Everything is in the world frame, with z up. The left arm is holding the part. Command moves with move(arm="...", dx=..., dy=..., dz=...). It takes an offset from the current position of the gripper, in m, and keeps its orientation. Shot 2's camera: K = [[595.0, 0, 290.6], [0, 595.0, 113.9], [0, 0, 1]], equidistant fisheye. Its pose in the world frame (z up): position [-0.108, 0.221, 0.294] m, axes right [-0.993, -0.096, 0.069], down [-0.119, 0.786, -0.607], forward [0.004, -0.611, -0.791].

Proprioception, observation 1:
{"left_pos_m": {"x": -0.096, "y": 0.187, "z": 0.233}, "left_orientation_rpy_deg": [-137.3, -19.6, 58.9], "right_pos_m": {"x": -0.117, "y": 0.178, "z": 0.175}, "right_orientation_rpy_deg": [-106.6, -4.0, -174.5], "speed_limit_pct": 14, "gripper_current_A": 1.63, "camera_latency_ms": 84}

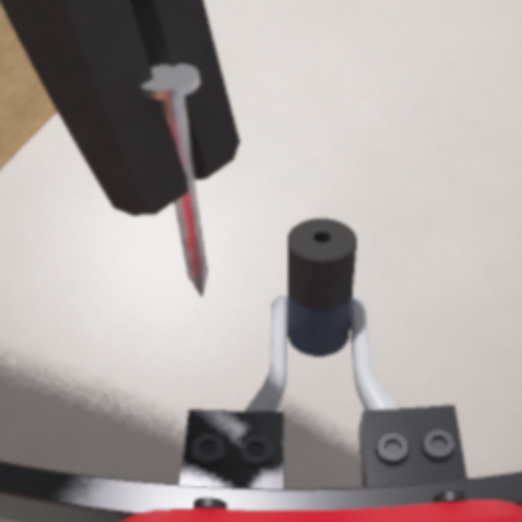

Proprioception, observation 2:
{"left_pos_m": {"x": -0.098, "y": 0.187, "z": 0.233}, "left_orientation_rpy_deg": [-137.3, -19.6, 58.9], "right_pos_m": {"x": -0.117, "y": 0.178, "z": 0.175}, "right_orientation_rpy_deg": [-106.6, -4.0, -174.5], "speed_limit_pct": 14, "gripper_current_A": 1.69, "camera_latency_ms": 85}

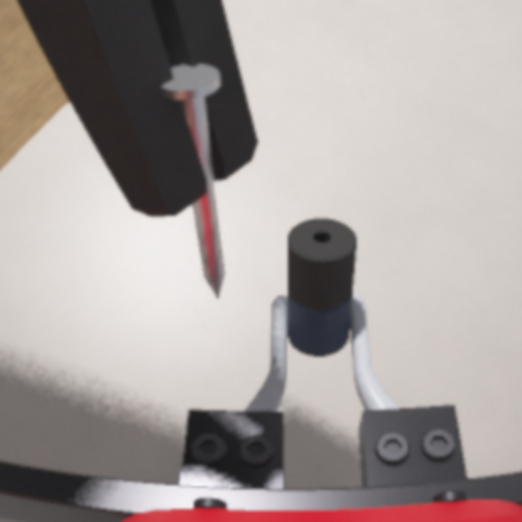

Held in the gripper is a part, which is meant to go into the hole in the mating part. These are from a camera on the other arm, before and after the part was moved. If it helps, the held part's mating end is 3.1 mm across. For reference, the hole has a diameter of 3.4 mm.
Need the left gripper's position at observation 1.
{"x": -0.096, "y": 0.187, "z": 0.233}
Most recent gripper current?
1.69 A
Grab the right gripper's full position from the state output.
{"x": -0.117, "y": 0.178, "z": 0.175}
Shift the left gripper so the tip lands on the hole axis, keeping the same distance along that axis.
move(arm="left", dx=-0.014, dy=-0.024, dz=-0.010)
